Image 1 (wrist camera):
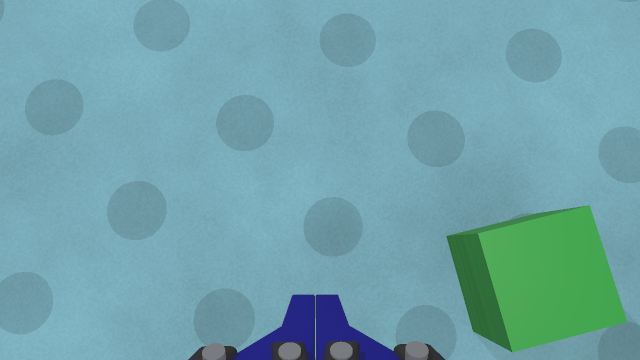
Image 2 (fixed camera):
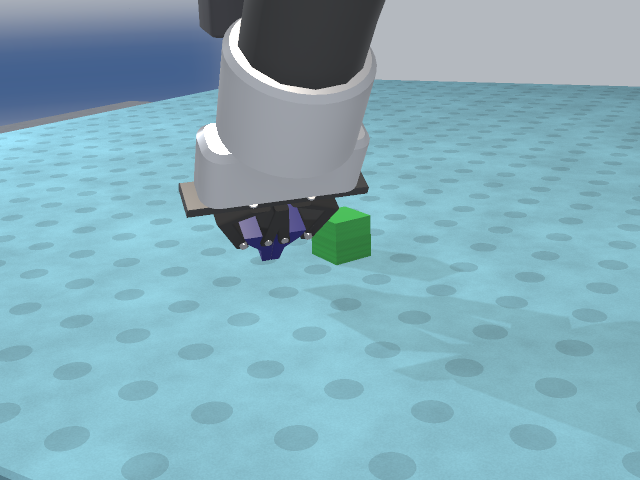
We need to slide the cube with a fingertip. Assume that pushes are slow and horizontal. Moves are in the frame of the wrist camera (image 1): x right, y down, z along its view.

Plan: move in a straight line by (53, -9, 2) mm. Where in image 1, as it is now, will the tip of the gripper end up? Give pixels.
(522, 294)

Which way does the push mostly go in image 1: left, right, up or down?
right

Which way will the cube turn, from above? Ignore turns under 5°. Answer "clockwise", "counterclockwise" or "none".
counterclockwise
